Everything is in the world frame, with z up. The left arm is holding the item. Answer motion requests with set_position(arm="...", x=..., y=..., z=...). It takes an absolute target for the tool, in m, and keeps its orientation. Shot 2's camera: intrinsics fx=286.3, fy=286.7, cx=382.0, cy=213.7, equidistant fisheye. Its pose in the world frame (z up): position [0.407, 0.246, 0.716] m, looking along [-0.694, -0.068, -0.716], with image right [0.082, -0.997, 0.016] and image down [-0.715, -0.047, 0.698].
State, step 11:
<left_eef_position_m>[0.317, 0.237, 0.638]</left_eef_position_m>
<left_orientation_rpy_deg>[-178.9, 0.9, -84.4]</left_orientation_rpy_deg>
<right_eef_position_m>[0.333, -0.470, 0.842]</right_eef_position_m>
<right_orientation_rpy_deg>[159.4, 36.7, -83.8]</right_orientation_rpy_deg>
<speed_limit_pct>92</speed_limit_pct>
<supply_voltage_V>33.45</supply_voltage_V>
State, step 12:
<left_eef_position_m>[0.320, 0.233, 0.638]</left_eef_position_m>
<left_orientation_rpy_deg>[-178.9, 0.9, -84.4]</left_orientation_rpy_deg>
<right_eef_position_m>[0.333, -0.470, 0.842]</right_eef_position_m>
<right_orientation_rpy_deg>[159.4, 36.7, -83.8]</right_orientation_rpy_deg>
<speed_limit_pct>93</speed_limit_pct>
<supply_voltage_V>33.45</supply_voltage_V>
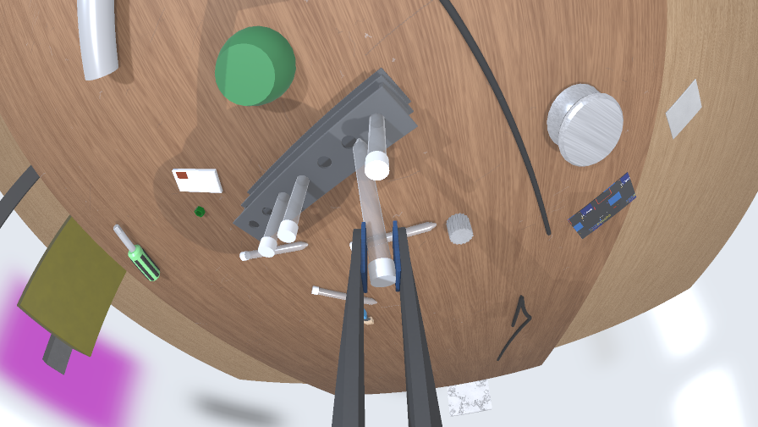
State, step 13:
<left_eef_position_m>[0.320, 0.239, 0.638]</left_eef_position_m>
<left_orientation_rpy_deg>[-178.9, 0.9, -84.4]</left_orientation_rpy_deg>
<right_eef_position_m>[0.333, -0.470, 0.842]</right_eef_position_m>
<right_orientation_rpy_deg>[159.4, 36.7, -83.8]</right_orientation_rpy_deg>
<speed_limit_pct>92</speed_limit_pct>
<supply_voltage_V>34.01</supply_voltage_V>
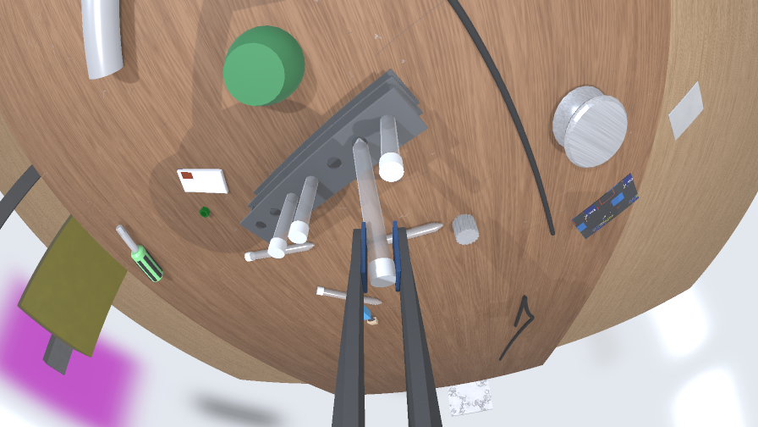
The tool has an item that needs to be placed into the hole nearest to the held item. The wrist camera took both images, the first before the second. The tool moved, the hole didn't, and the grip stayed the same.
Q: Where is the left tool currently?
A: [0.320, 0.239, 0.638]
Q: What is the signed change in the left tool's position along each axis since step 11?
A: [0.003, 0.002, 0.000]
